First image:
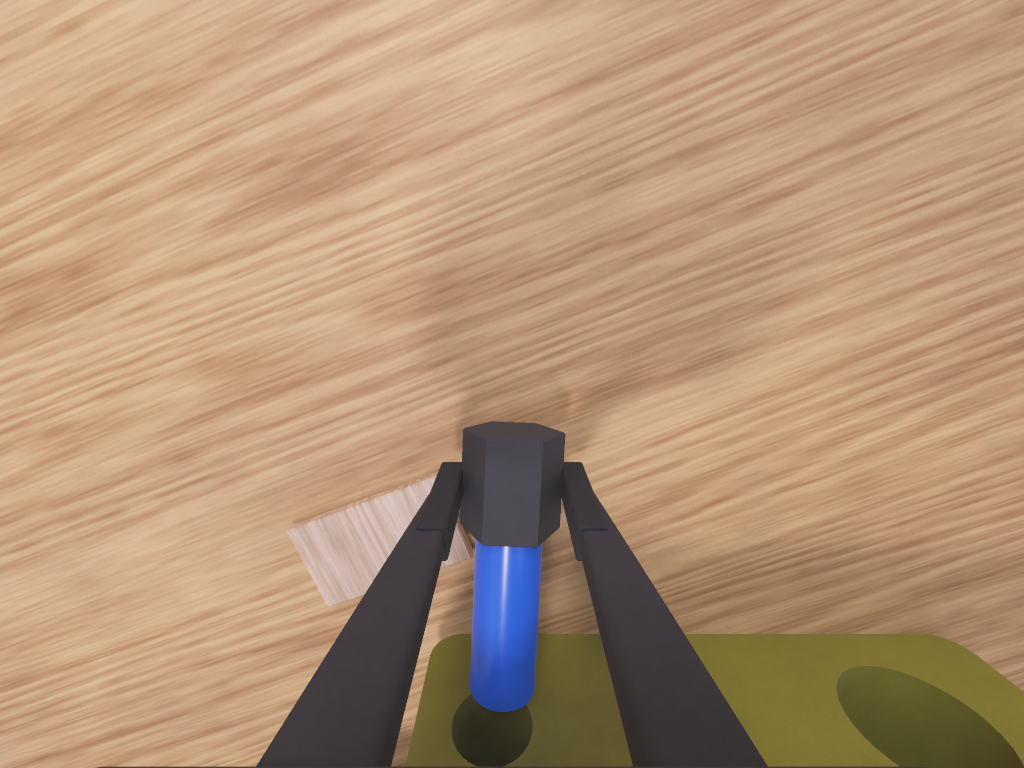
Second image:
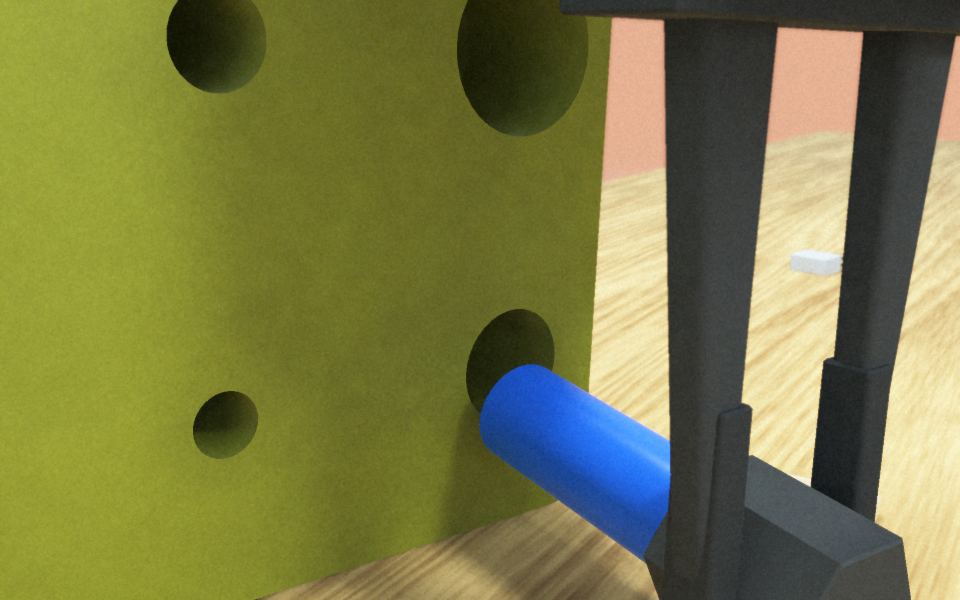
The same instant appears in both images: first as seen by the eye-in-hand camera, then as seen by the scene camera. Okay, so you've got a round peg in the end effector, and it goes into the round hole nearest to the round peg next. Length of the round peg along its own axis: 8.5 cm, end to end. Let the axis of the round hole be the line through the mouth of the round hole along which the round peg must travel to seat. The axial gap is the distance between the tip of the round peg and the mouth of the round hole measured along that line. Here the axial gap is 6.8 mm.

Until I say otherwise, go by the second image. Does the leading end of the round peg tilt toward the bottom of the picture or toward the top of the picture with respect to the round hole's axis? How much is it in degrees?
7 deg up
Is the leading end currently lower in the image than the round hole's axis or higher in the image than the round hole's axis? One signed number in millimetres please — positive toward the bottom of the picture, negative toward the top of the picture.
8.3
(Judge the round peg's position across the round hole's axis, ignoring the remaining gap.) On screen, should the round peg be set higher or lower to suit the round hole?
higher
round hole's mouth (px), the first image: (492, 724)
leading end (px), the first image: (502, 684)
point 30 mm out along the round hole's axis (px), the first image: (491, 643)
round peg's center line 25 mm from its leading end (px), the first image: (505, 612)
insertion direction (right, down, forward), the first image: [0.00, 0.98, 0.21]
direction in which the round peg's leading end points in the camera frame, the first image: [-0.05, 0.99, 0.10]
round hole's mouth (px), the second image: (511, 365)
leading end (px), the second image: (520, 410)
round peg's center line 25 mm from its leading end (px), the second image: (597, 461)
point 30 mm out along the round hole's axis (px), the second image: (610, 403)
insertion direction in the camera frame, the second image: [-0.63, -0.21, 0.75]
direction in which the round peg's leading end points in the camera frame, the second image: [-0.58, -0.32, 0.75]
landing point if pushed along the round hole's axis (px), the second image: (499, 401)
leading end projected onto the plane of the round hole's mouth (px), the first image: (502, 701)
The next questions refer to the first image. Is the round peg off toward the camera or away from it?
away
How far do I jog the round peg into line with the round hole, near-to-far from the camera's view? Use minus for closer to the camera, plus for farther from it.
-7.7 mm
